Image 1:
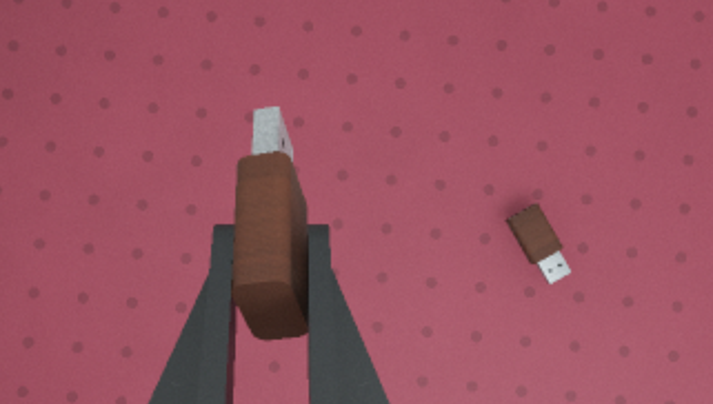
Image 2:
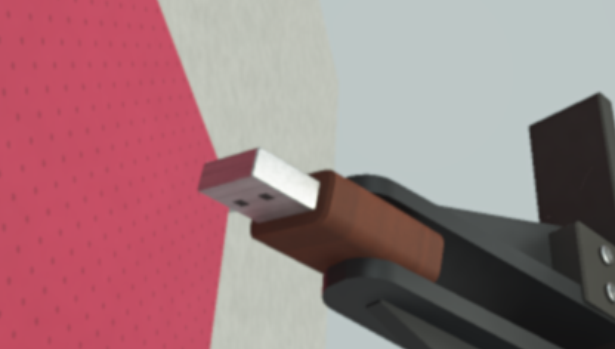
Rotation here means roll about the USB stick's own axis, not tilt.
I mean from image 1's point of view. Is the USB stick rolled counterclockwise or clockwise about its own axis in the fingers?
Counterclockwise

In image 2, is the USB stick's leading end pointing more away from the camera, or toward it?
Toward

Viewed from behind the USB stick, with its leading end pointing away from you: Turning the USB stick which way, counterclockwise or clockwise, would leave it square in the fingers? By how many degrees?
Clockwise, 12 deg

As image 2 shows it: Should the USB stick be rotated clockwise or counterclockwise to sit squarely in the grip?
Counterclockwise

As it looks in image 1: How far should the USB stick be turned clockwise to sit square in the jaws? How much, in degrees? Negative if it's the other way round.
12
